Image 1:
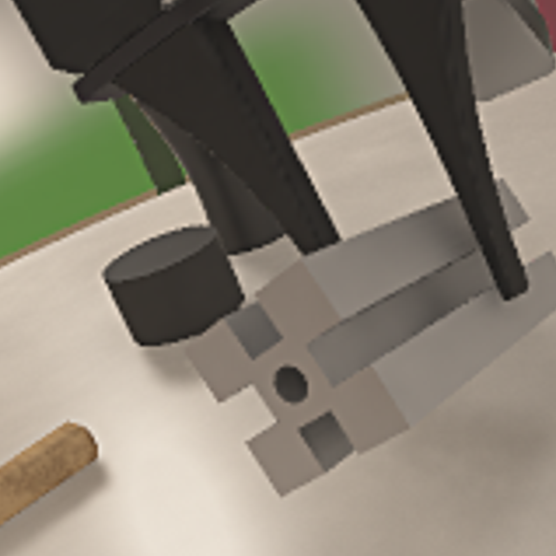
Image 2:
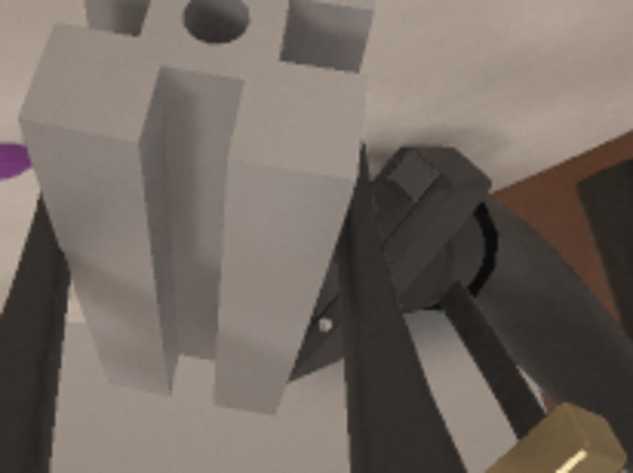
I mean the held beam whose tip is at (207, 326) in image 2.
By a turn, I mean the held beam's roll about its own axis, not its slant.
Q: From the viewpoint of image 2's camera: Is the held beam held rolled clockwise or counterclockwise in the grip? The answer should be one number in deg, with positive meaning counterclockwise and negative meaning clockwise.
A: -10
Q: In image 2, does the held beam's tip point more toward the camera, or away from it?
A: Away
